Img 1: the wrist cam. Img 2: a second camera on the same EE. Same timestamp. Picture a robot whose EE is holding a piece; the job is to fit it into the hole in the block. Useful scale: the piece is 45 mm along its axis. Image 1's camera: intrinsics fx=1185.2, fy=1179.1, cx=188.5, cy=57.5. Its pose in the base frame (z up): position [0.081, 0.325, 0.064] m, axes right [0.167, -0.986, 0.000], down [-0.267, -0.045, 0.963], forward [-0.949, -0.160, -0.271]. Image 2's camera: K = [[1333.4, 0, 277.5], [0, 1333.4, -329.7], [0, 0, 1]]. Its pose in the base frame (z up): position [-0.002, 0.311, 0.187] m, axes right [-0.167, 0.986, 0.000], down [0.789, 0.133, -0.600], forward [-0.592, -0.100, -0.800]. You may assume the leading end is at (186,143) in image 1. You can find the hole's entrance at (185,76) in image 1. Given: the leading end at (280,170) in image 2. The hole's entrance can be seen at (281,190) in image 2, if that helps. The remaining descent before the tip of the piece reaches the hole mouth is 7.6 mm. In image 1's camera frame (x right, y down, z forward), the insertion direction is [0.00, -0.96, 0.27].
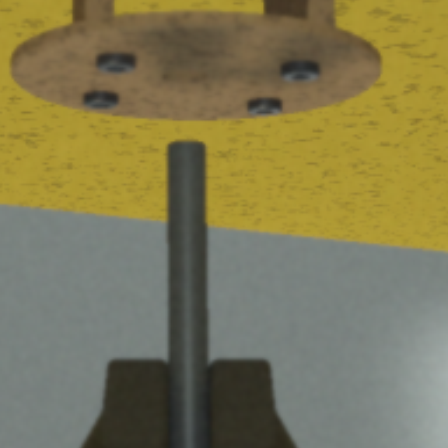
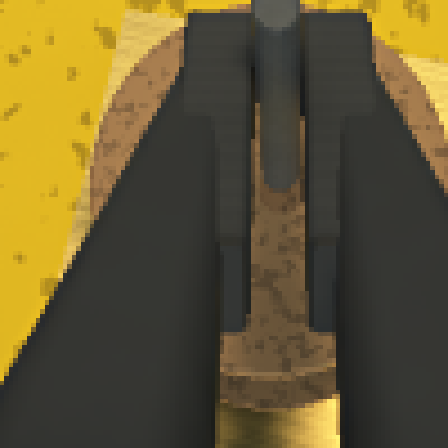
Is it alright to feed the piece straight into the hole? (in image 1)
Yes. It's lined up and straight, so push it straight in.
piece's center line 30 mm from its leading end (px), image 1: (189,429)
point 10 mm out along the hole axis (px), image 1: (185,165)
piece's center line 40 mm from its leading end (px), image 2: (276,28)
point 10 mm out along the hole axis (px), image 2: (281,163)
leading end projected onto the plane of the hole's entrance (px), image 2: (280,190)
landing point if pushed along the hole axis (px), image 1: (186,76)
